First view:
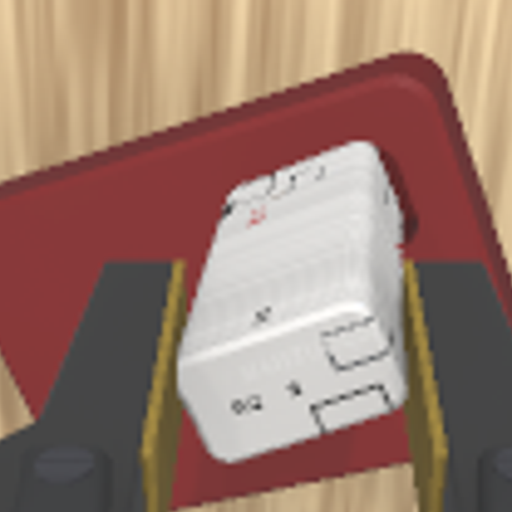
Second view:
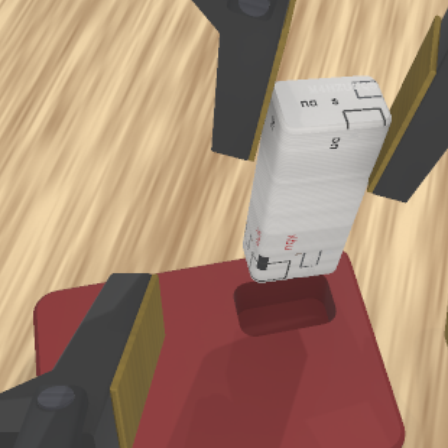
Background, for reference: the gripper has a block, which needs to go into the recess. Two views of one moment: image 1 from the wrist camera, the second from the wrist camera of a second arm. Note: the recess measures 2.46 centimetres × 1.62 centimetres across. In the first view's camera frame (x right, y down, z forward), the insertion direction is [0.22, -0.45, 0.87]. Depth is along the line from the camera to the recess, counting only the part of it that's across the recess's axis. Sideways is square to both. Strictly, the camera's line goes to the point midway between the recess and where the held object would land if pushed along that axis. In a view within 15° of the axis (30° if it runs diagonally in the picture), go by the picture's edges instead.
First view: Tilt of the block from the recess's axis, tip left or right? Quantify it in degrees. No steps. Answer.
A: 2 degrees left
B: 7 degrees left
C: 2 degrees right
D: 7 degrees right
B

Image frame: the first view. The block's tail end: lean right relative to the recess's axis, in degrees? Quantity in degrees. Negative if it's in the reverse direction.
+7

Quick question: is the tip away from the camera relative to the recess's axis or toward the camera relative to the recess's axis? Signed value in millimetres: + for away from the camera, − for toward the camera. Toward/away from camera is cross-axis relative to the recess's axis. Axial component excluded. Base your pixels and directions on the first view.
-5.3

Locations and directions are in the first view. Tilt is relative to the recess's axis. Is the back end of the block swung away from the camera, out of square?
No

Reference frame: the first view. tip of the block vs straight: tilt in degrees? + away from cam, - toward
+3°

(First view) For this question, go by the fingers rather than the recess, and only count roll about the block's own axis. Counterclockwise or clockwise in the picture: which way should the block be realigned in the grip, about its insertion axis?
clockwise

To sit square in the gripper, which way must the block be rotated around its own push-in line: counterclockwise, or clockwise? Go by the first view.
It must be rotated clockwise, by 23 degrees.
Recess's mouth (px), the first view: (327, 214)
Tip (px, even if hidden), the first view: (313, 205)
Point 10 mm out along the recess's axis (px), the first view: (314, 239)
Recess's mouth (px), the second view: (284, 303)
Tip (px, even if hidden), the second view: (289, 257)
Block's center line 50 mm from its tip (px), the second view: (330, 105)
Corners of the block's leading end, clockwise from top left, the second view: (244, 242), (321, 233), (334, 271), (254, 282)
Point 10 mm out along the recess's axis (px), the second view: (285, 280)
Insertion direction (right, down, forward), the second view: [-0.02, 0.51, 0.86]
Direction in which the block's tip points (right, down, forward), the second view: [-0.15, 0.49, 0.86]
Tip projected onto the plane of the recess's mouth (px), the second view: (288, 284)
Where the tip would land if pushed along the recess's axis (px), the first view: (329, 177)
